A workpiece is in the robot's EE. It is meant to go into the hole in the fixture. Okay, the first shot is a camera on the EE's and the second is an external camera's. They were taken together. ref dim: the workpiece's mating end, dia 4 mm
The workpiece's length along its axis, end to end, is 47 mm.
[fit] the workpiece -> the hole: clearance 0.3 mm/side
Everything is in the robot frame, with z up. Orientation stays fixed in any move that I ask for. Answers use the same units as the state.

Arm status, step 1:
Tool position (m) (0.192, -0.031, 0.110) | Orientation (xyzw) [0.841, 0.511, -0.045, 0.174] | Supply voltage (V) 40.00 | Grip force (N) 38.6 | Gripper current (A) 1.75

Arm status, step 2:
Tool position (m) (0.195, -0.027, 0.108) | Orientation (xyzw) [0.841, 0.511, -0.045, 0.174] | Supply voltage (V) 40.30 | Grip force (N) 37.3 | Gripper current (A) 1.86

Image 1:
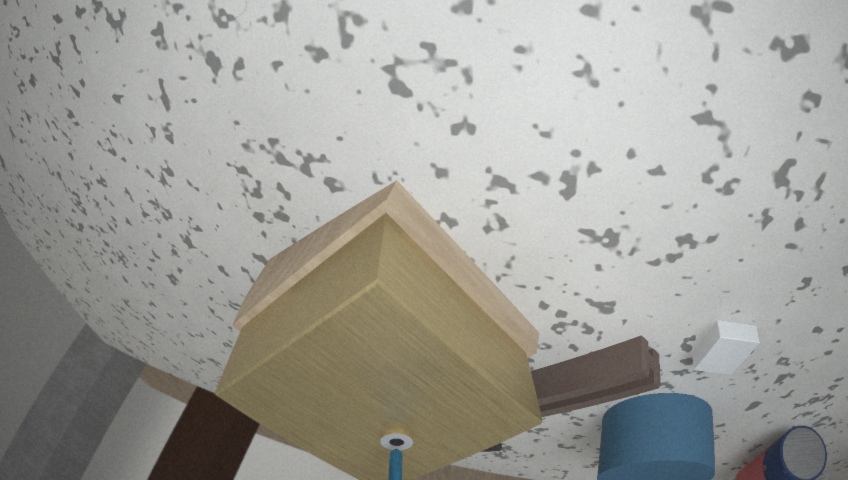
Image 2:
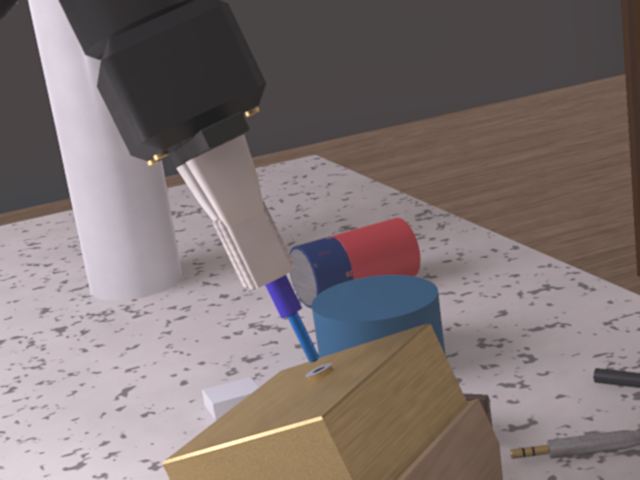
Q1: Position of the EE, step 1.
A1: (0.192, -0.031, 0.110)
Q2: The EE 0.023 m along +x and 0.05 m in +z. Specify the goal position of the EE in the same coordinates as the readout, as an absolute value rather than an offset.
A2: (0.218, -0.027, 0.158)
